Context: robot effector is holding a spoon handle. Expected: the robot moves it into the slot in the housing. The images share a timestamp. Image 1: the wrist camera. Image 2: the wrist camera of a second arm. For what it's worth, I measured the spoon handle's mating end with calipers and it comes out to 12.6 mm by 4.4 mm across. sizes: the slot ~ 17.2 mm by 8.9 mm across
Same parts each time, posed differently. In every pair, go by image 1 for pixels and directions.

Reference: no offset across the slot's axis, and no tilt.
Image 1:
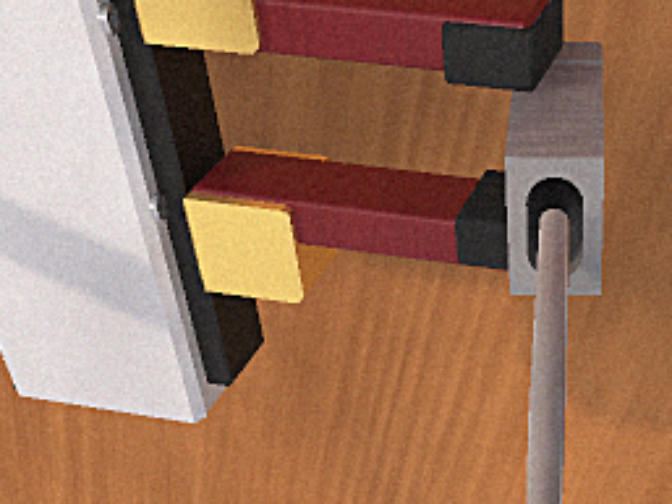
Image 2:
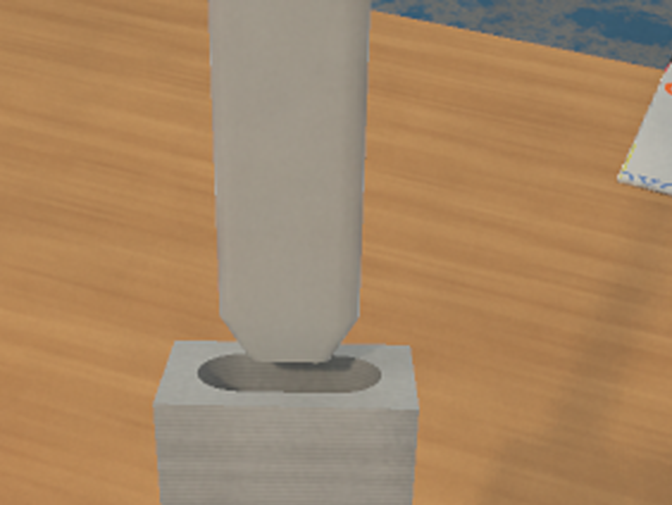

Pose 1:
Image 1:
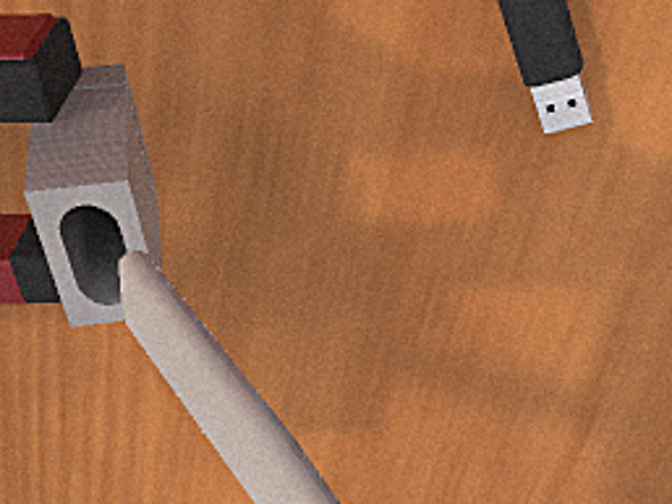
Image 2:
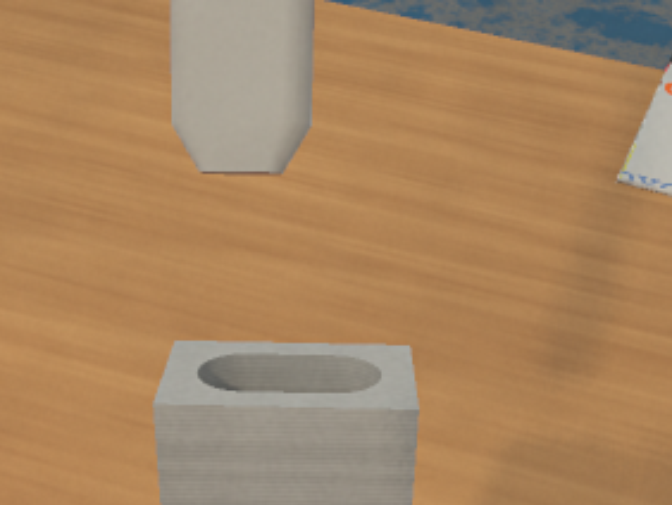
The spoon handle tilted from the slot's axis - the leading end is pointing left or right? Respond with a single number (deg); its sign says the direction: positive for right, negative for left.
-18
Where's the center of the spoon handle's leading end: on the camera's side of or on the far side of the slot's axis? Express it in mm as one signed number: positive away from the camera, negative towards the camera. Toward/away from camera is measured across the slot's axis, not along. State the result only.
-6
